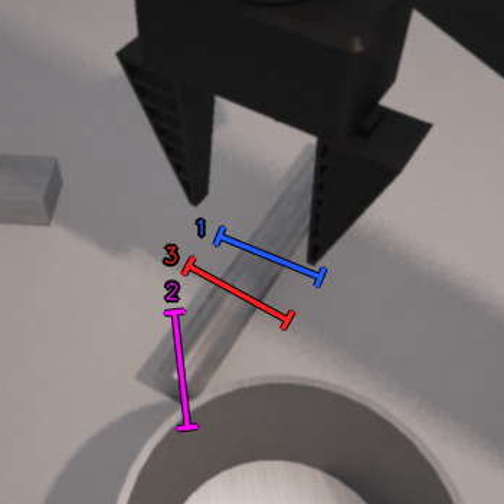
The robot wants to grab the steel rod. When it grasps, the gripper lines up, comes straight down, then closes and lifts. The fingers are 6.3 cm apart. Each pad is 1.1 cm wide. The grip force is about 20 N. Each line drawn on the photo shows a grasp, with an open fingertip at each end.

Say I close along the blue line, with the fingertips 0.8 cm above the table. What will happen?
It's held firmly, and lifts cleanly.
